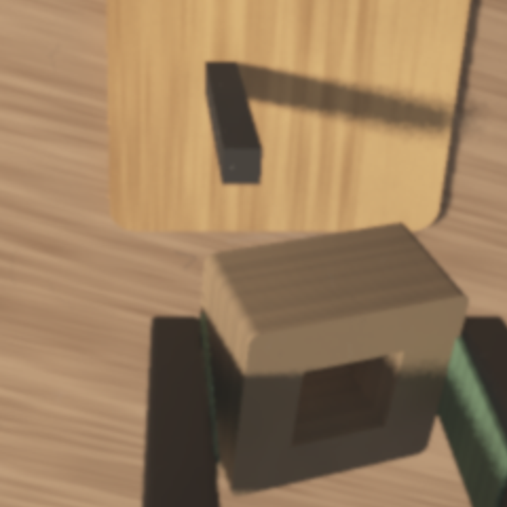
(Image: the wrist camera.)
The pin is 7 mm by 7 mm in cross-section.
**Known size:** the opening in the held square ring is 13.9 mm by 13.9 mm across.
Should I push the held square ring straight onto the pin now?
No. Swing the held square ring's back end 12.8 degrees left and 13.4 degrees to the near side, pivoting on its leading end. Move the held square ring 7.0 mm to the near side. Then slide it straight on.
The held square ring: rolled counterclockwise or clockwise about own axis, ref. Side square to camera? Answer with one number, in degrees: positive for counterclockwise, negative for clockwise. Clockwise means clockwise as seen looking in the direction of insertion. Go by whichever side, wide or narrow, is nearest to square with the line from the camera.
-29.2
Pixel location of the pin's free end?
(242, 166)
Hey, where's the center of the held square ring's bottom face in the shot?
(295, 318)
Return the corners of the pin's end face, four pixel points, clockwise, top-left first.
(223, 148), (263, 148), (260, 184), (221, 184)
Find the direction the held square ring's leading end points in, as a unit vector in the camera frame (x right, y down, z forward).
[-0.28, -0.54, 0.80]
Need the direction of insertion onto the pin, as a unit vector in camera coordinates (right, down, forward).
[0.00, -0.42, 0.91]
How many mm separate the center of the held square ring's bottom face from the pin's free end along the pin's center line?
38.6 mm
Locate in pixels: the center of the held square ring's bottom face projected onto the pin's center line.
(269, 281)
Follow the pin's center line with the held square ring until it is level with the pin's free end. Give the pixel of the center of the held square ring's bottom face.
(263, 197)
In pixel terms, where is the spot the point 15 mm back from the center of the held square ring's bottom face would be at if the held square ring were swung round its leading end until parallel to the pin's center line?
(313, 383)
